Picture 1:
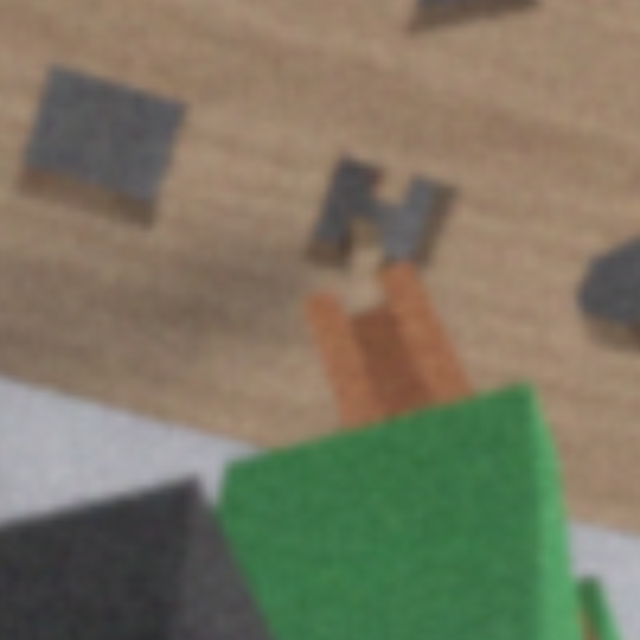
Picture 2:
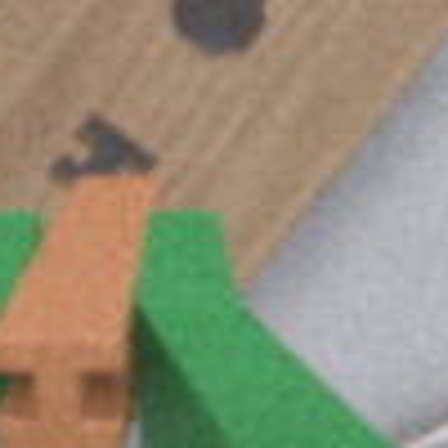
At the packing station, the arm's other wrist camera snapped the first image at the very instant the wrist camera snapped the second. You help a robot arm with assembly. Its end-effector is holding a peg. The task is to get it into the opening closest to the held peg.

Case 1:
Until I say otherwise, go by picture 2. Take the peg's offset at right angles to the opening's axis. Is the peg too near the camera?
No
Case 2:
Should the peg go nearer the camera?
Yes
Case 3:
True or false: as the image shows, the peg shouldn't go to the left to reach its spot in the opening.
False
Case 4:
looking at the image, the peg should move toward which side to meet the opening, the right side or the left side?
the left side
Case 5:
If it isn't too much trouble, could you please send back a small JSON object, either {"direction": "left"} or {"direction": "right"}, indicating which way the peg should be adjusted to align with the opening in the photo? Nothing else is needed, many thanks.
{"direction": "left"}
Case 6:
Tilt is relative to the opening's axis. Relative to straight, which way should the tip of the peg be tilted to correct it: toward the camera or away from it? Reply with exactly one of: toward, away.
toward
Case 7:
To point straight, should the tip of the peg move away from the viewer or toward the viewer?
toward
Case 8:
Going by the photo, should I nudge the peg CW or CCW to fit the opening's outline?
Nudge it 37° CW.
